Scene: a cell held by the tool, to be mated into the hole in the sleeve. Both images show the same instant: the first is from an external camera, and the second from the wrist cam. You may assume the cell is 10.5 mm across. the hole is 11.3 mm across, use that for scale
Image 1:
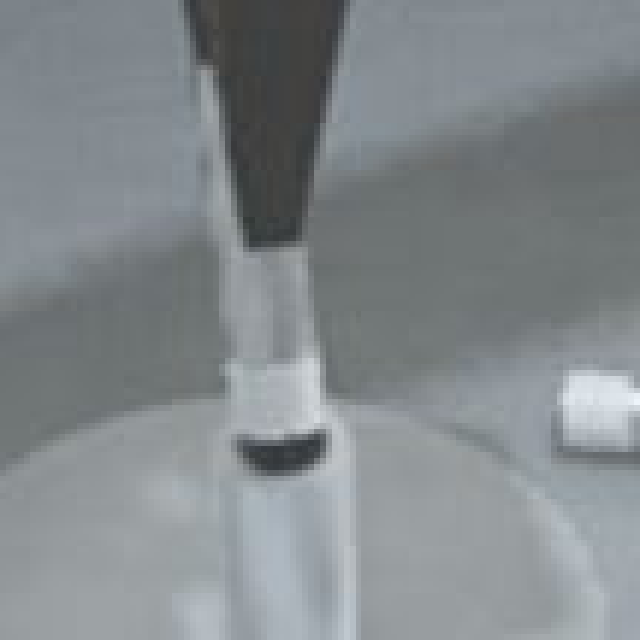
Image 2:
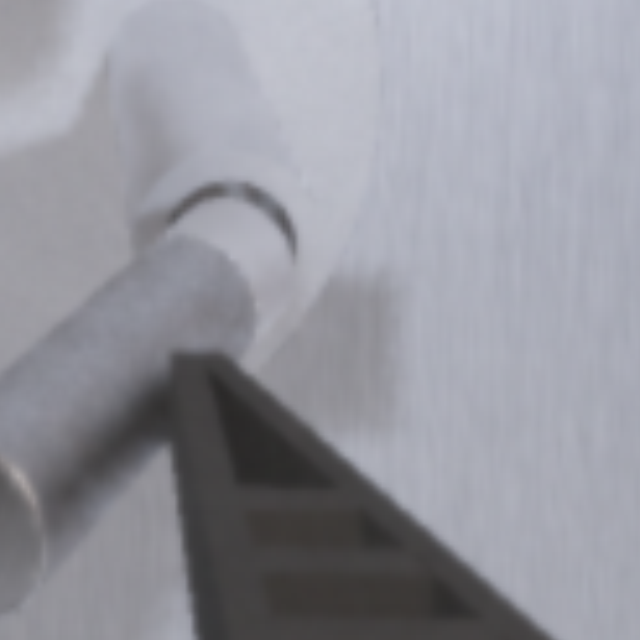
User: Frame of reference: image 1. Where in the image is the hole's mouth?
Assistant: (282, 443)
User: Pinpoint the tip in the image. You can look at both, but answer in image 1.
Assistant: (281, 428)
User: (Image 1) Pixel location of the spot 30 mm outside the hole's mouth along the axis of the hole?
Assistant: (273, 247)
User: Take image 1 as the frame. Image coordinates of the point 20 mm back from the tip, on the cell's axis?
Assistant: (260, 264)
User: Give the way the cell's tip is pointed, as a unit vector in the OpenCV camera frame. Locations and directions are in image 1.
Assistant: [0.12, 0.95, 0.29]
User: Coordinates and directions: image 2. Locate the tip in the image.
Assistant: (235, 260)
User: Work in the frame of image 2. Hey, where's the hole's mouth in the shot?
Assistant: (229, 248)
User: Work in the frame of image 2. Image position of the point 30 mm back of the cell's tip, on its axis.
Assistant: (71, 423)
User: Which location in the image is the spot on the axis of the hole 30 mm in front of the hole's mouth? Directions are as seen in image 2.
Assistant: (282, 429)
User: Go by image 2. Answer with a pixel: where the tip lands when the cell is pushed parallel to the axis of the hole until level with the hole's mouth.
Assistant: (231, 248)
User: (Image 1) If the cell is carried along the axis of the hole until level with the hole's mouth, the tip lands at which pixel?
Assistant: (282, 444)
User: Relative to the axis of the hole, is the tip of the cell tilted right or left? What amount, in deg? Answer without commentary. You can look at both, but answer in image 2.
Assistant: right, 27°
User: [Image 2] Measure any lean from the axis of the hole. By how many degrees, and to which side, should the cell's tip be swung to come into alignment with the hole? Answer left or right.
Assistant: 27 degrees, left
